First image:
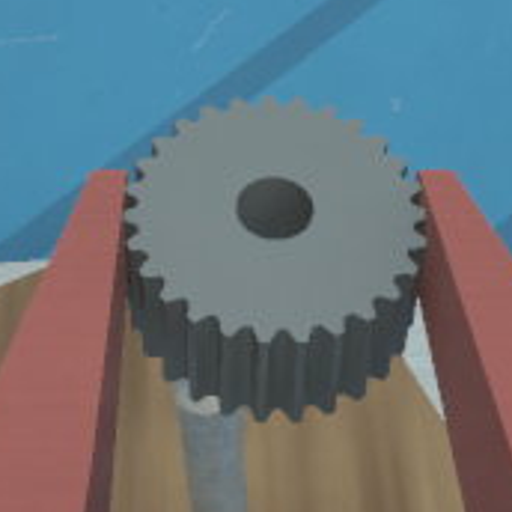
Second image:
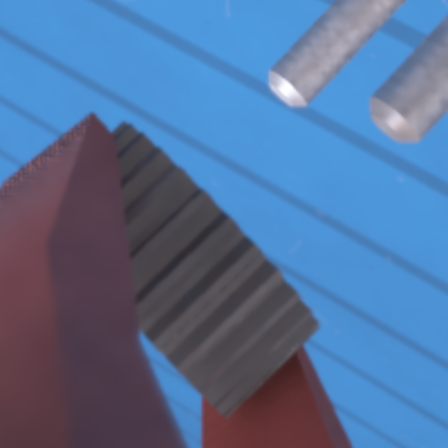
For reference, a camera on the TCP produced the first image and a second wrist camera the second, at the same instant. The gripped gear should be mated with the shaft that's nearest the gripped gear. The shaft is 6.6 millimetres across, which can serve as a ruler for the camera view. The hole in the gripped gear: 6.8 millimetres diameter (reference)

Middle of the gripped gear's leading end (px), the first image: [270, 289]
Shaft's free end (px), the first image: [204, 378]
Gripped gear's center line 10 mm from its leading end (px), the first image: [274, 221]
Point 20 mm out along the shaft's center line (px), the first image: [190, 257]
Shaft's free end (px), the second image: [386, 128]
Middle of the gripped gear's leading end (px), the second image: [219, 223]
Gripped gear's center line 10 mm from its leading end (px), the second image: [142, 297]
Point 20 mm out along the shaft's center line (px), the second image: [250, 274]
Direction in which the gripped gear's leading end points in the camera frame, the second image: [0.73, -0.68, 0.10]
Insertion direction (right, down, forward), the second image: [0.69, -0.72, 0.06]
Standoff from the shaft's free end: 18.7 mm
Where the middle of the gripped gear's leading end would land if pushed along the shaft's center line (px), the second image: [352, 81]
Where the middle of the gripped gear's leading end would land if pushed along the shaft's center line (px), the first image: [277, 401]
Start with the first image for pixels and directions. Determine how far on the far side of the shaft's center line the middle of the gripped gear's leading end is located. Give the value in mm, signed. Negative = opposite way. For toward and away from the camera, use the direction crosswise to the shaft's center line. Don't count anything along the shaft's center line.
-3.3
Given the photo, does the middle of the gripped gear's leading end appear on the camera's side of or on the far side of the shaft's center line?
Camera's side
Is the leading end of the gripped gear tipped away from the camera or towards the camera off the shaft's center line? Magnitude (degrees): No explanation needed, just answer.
1° away
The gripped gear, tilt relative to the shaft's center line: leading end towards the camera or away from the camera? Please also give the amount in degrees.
1° away
